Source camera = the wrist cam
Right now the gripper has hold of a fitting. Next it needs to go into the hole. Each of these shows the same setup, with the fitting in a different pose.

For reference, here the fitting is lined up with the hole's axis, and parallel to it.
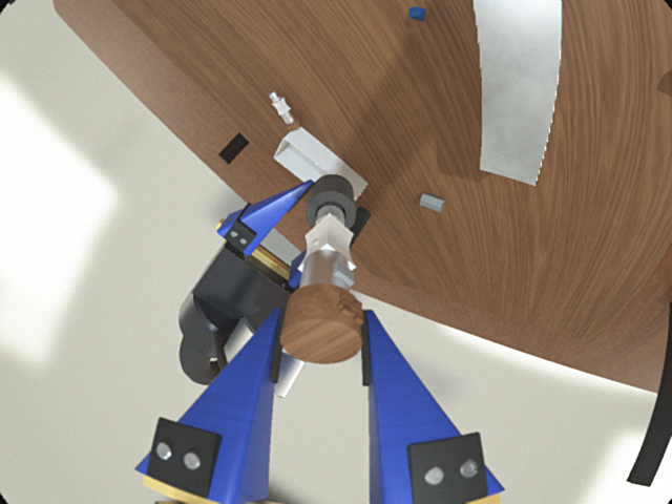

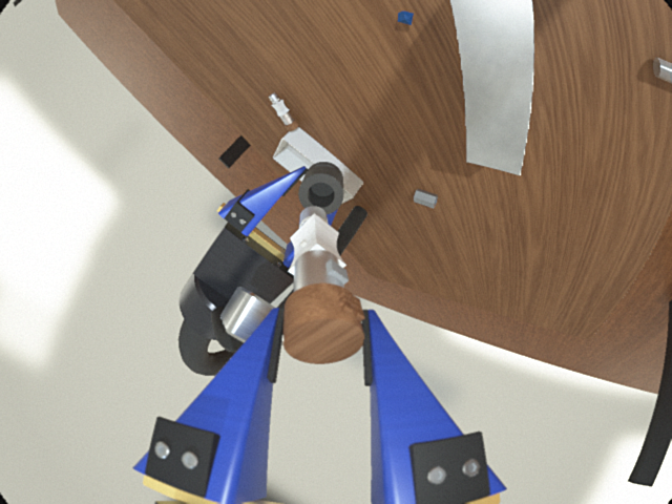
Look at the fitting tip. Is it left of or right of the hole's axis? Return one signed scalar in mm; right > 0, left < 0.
-1.9
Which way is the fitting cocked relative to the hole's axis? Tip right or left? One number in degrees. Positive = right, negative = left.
-7
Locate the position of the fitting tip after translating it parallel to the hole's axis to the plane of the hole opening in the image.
(316, 201)
